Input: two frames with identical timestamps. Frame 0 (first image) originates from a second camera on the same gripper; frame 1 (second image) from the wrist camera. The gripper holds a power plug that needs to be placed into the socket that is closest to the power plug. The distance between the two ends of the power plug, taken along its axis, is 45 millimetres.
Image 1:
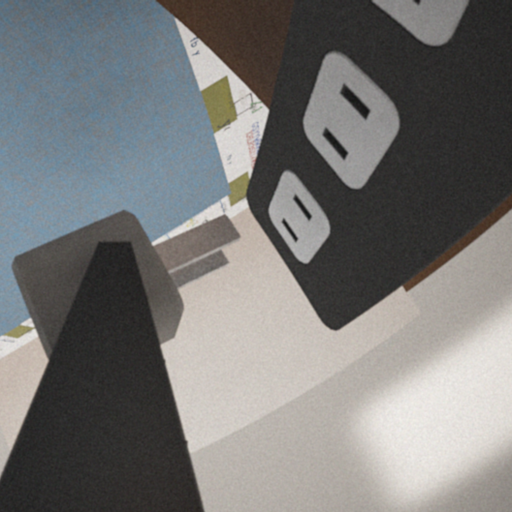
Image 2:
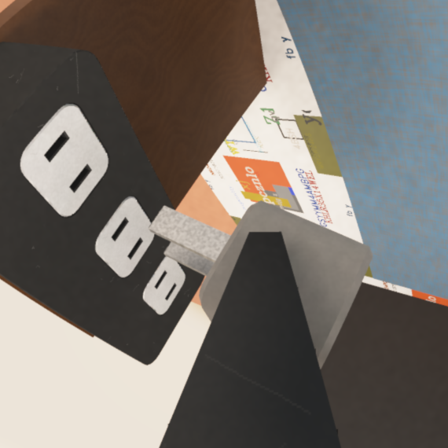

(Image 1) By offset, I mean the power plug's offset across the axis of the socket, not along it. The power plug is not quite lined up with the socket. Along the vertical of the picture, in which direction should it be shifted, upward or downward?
Downward

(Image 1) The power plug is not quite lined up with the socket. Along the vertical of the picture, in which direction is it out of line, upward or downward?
Upward

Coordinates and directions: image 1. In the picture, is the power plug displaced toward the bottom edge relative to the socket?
No

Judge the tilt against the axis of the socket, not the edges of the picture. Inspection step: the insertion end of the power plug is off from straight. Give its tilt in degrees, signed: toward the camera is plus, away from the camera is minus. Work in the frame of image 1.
-3°

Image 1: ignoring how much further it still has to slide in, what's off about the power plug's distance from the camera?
it's too close
